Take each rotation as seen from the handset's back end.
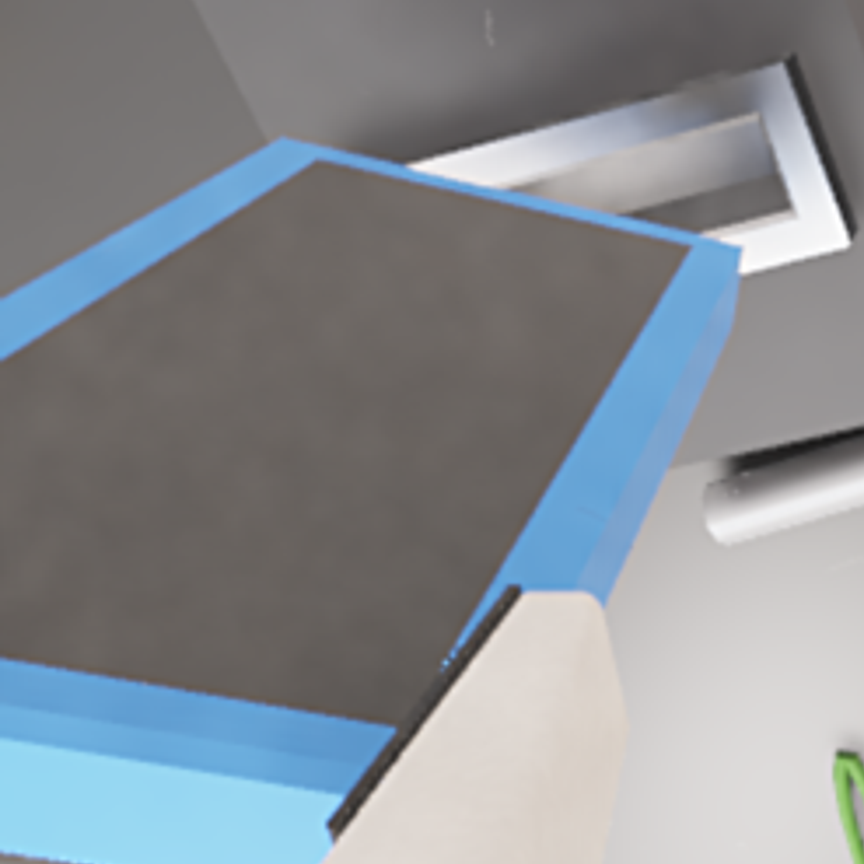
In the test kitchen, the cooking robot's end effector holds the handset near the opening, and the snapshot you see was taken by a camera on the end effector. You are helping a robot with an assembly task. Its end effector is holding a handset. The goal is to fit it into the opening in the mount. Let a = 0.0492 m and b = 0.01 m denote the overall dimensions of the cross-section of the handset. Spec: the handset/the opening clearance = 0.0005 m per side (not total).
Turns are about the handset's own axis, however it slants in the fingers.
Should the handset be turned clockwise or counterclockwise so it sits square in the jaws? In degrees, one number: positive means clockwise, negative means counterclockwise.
-17
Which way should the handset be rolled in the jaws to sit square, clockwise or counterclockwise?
counterclockwise
